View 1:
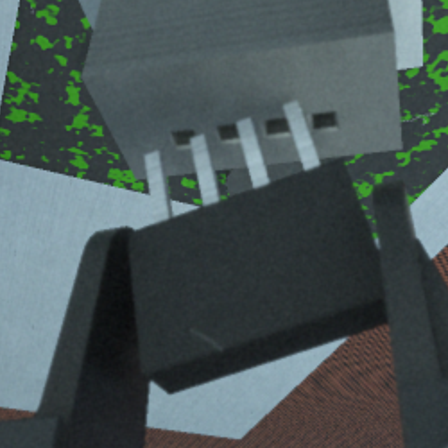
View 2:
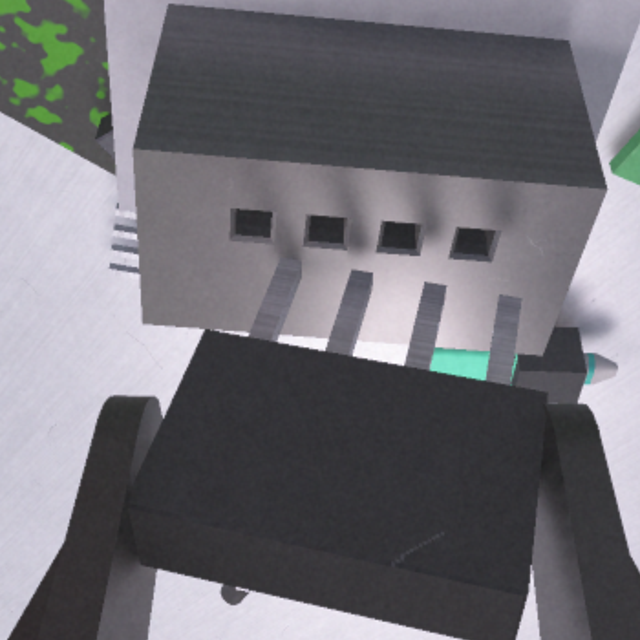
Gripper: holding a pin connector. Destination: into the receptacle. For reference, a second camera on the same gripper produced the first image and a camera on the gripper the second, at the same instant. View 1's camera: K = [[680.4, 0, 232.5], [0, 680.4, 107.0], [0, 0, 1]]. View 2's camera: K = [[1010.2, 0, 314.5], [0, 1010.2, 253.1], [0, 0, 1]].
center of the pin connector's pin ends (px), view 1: (222, 132)
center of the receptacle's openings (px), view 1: (252, 131)
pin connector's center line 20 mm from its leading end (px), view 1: (248, 236)
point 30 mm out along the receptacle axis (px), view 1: (250, 294)
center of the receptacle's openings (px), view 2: (364, 235)
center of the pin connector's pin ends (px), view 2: (398, 285)
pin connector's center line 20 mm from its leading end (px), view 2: (359, 425)
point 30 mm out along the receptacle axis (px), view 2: (365, 477)
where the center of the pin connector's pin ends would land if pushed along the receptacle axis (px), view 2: (397, 265)
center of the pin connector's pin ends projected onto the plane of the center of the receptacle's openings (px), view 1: (222, 118)
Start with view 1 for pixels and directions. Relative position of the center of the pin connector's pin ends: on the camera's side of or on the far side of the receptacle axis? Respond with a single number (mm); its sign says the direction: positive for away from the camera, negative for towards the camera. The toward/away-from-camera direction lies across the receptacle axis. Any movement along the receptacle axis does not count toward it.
-3.0
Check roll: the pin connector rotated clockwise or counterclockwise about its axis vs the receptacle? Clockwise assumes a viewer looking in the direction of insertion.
counterclockwise
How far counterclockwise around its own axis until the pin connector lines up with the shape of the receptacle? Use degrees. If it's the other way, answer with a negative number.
-5
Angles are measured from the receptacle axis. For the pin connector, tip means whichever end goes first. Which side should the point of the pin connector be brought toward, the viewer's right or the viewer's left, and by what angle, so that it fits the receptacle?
The viewer's right, 13°
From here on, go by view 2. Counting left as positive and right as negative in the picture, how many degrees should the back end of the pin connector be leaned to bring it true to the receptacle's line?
-12°
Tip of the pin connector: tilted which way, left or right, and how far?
12° to the right
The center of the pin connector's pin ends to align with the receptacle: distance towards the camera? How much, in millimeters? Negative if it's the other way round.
4.7
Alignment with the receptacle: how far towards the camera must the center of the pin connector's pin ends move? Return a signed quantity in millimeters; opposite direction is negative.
4.7
